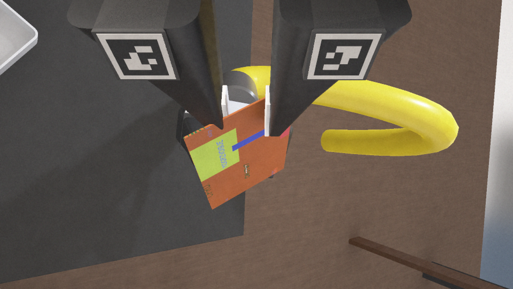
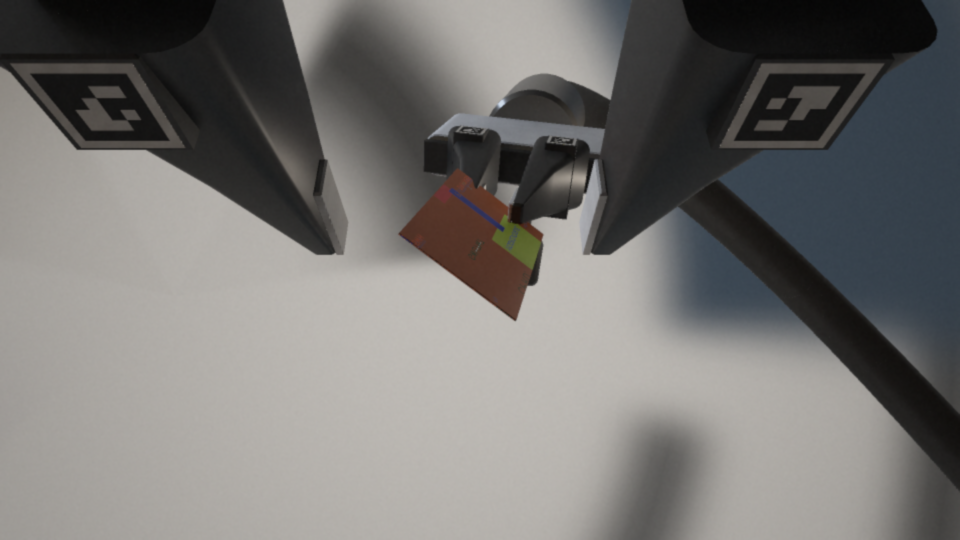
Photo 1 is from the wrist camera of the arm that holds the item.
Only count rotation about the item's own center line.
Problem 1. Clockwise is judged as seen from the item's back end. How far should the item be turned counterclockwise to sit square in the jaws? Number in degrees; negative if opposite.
-32
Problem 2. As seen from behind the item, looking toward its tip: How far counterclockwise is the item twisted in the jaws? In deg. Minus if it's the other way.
32
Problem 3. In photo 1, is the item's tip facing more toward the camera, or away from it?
away
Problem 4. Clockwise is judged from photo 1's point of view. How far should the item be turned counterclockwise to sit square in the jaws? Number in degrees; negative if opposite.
-32
